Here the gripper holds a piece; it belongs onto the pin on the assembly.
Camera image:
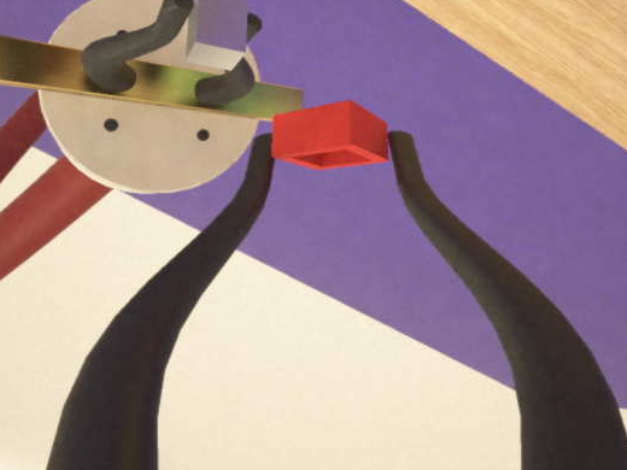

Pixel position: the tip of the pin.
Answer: (214,57)
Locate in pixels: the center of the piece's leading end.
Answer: (331,119)
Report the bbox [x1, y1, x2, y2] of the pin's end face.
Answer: [184, 42, 245, 70]
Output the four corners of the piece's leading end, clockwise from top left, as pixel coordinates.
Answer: (270,115), (351,98), (388,122), (316,134)
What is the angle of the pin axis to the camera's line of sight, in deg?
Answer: 65 deg
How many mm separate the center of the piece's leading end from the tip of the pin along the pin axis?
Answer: 10 mm
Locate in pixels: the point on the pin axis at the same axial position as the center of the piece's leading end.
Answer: (212,100)
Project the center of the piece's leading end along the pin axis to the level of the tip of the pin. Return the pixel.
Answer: (330,81)
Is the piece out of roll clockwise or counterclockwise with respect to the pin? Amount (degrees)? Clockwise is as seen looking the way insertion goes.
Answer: clockwise, 31 deg
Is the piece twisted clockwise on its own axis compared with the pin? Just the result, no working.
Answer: yes
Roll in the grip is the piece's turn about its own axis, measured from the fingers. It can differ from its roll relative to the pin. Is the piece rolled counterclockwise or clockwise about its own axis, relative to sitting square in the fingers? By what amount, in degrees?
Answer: counterclockwise, 28 deg
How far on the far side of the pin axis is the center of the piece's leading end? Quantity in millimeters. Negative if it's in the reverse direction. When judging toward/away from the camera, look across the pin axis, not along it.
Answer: 12
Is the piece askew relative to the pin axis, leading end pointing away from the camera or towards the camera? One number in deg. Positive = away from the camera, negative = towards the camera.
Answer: 0
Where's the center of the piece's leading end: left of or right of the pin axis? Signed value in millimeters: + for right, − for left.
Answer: 28
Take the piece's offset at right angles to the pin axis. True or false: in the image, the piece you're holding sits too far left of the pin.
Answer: False
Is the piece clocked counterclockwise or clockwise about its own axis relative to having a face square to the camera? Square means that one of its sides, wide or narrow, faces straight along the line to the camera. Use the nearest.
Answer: counterclockwise
